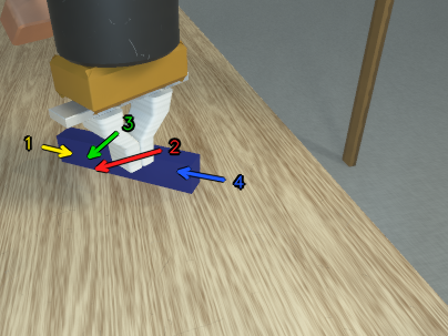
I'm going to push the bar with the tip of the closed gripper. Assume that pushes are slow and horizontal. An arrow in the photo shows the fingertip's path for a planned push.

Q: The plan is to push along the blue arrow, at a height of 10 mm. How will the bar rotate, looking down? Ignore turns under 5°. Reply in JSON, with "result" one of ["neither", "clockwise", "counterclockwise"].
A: {"result": "neither"}
